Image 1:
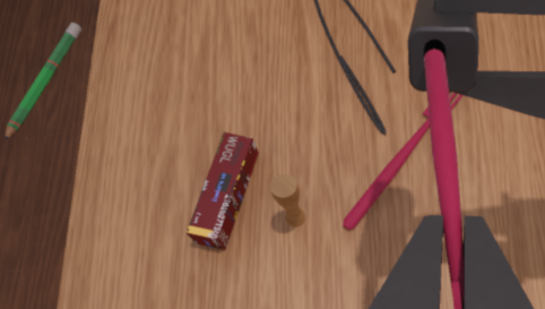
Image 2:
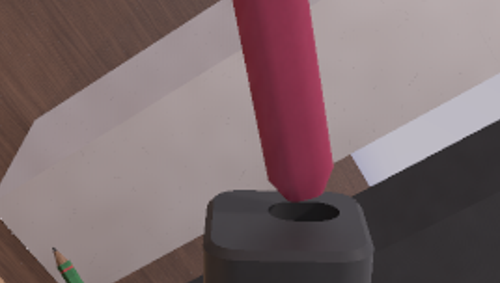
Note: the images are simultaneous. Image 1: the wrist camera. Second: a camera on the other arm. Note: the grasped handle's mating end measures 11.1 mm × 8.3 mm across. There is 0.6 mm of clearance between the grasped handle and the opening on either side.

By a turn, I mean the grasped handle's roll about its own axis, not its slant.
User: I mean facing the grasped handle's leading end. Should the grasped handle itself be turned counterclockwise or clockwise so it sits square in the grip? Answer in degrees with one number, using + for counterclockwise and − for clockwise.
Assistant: +10
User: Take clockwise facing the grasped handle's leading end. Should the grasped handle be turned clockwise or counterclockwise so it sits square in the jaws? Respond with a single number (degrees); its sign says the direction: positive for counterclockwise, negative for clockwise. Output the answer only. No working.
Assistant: +10
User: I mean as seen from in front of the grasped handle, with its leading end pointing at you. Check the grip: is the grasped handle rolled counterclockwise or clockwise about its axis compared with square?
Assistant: clockwise
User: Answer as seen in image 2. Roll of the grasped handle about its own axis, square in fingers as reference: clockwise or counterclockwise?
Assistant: counterclockwise
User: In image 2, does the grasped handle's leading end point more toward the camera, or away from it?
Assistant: away
